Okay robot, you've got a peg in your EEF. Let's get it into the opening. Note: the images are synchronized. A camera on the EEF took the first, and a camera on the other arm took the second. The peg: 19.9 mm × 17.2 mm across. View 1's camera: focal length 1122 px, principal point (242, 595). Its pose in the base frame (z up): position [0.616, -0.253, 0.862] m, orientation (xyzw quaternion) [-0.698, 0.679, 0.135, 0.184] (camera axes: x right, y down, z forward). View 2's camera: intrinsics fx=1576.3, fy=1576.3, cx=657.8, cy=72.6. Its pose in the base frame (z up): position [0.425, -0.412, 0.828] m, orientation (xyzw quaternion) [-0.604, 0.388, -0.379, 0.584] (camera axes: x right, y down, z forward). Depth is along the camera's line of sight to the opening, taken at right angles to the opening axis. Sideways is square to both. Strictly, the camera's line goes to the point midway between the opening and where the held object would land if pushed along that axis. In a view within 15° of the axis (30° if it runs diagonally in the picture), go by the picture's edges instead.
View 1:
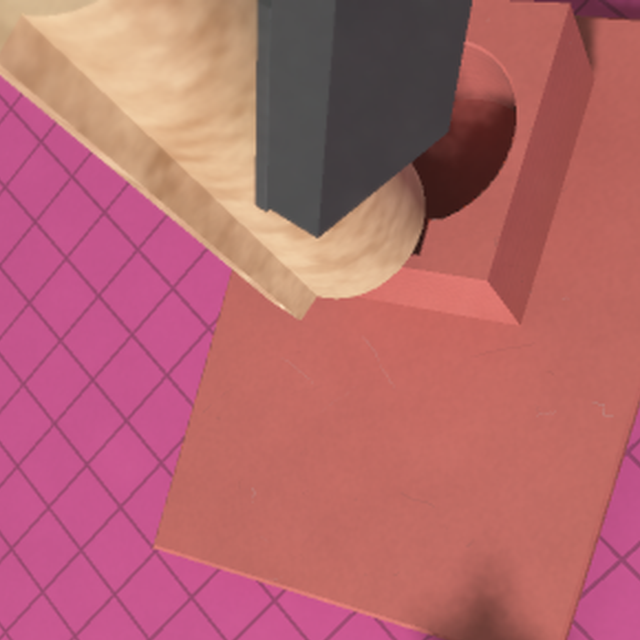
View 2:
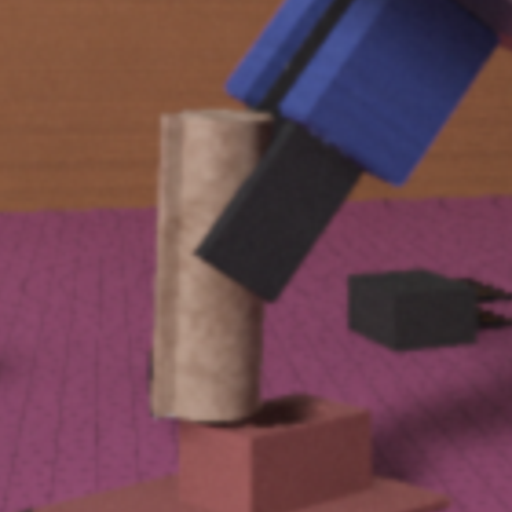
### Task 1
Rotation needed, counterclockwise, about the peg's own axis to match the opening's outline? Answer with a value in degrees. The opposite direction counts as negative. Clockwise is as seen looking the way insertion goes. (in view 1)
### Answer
19
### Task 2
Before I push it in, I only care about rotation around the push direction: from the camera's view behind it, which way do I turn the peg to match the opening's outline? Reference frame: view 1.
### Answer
Counterclockwise
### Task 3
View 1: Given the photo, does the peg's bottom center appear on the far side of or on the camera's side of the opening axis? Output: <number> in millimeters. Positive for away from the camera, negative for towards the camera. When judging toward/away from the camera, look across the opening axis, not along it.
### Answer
-2.9
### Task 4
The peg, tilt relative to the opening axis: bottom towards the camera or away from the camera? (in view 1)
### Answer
Away
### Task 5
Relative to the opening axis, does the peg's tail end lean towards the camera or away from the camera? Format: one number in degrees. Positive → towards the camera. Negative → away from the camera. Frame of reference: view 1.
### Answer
3
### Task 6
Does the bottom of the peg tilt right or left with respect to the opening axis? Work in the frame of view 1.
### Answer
Left
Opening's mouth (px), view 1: (422, 132)
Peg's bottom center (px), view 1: (344, 218)
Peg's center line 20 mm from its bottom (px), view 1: (279, 137)
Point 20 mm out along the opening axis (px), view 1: (357, 33)
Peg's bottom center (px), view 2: (214, 407)
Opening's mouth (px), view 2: (276, 414)
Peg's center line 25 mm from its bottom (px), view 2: (219, 279)
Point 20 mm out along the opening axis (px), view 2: (276, 312)
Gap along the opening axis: 2.6 mm
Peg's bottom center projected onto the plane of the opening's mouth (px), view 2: (214, 420)
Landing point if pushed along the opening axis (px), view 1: (353, 227)
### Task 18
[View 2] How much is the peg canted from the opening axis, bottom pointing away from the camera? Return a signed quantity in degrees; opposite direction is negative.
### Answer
3
